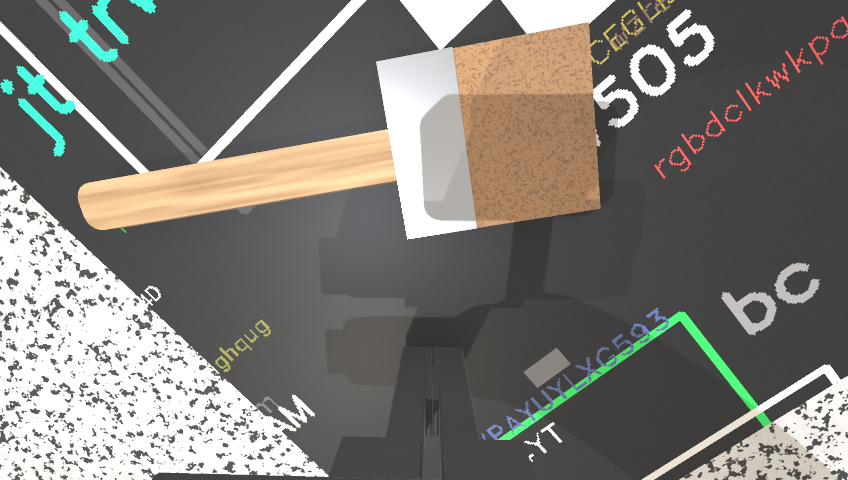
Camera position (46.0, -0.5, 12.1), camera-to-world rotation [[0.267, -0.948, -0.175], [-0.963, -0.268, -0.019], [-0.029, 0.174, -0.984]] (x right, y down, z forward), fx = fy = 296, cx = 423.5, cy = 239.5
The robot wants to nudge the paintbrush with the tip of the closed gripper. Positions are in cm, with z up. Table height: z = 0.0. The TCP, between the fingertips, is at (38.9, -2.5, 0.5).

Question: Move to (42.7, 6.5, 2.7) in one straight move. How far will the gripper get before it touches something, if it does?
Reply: All the way
